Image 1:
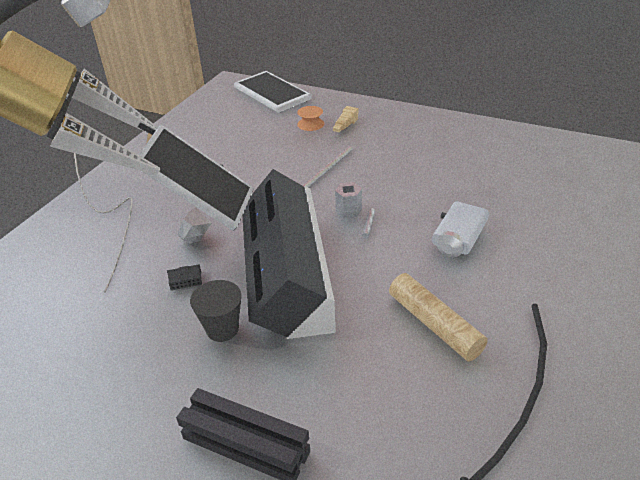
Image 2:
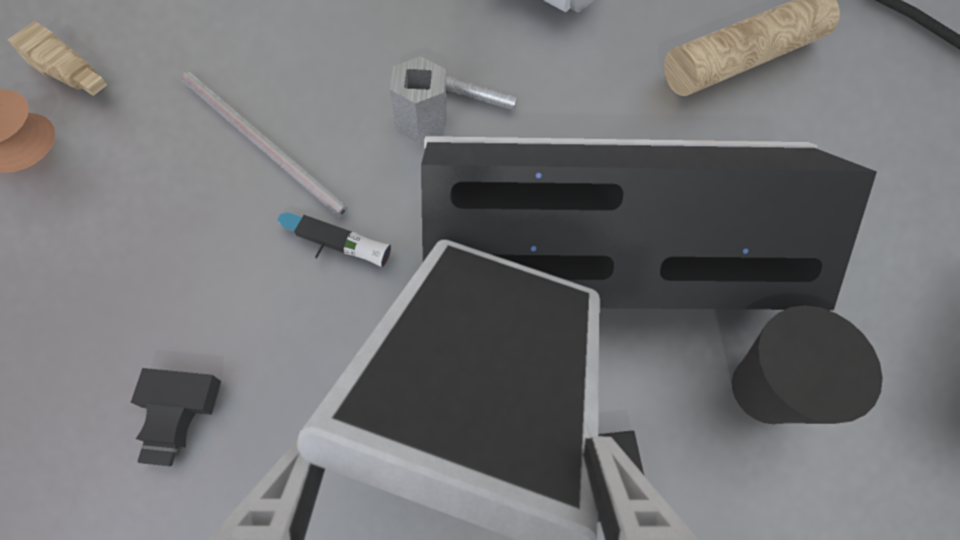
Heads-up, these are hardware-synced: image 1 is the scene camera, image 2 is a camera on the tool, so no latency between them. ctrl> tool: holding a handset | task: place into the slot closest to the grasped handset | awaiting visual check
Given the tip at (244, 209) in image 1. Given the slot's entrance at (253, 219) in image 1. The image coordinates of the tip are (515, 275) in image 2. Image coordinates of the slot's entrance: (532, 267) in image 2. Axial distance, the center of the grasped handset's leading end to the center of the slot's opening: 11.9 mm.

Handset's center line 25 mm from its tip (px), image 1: (224, 195)
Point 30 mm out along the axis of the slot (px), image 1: (228, 207)
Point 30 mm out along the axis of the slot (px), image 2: (541, 300)
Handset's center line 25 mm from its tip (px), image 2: (506, 303)
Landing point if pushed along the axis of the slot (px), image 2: (513, 263)
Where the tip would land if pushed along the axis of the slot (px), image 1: (253, 214)
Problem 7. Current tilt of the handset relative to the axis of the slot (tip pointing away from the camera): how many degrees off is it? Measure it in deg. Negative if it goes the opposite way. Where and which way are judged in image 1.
-11
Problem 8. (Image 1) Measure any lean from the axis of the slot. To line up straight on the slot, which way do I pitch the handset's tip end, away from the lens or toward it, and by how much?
Away from the lens, 11°
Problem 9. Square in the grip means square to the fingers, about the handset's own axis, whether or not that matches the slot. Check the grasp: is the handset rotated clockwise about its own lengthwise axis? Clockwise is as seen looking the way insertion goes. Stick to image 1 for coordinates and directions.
Yes
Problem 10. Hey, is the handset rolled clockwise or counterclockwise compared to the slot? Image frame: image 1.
Clockwise
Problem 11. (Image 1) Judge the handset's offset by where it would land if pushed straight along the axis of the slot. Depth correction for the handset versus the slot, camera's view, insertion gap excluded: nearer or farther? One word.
nearer
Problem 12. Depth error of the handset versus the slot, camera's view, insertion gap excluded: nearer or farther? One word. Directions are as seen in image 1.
farther
